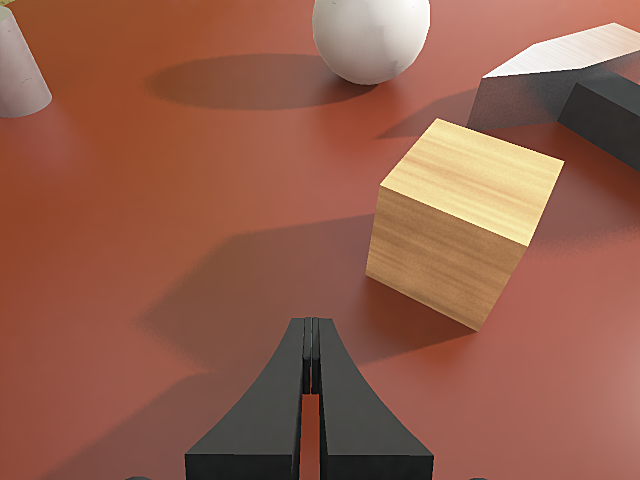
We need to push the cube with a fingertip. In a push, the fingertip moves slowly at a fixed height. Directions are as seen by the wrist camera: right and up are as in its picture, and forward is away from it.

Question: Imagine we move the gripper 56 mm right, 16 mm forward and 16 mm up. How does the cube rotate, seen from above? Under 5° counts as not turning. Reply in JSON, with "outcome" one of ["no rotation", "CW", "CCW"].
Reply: {"outcome": "CCW"}

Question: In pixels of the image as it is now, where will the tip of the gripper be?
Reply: (482, 274)

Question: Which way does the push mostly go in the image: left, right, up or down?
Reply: right

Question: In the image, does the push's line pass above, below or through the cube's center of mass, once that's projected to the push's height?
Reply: Below it

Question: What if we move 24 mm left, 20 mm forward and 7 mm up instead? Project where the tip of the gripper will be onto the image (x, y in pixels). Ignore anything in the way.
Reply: (240, 298)

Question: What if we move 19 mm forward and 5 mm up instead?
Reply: (312, 305)
